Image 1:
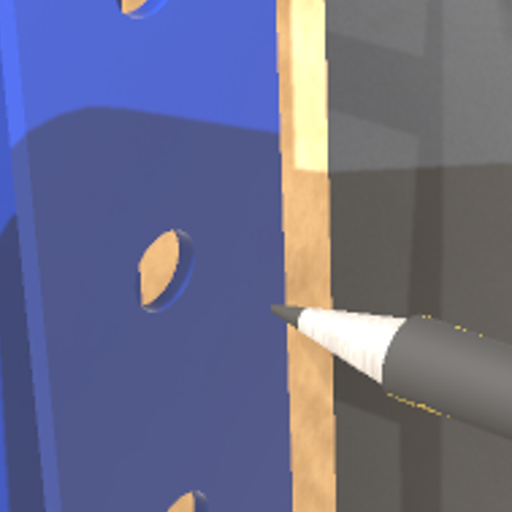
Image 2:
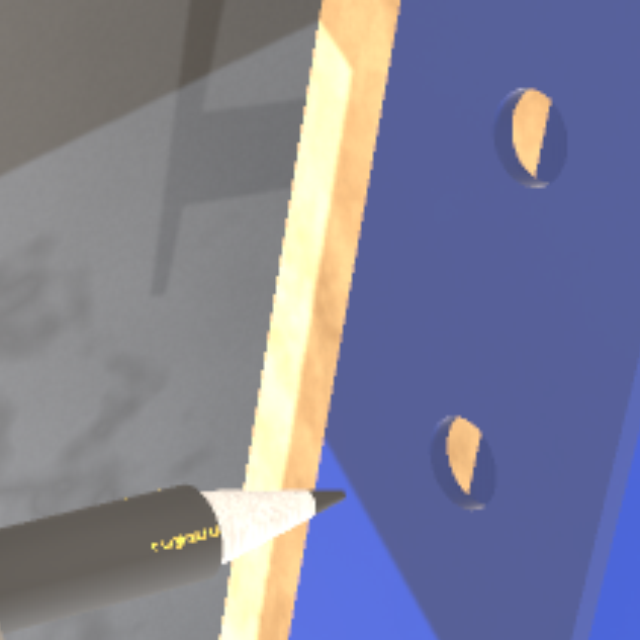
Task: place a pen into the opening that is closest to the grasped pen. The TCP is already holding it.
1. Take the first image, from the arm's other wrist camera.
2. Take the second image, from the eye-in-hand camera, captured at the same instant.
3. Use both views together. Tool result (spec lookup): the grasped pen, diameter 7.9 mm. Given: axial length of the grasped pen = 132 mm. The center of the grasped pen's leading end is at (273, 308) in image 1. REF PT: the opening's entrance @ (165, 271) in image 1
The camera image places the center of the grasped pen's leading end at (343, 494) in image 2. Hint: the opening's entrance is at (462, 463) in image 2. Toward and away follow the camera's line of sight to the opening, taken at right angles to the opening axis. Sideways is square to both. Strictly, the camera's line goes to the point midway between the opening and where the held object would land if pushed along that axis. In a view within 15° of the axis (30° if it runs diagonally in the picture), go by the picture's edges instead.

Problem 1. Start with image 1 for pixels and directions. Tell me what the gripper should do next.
It's lined up and straight, so guide it straight in.
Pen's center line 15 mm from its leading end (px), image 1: (403, 354)
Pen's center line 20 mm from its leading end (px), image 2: (148, 543)
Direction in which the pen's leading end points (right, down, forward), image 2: [0.90, -0.11, 0.42]
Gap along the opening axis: 13 mm
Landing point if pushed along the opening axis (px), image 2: (461, 464)
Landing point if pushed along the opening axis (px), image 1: (165, 269)
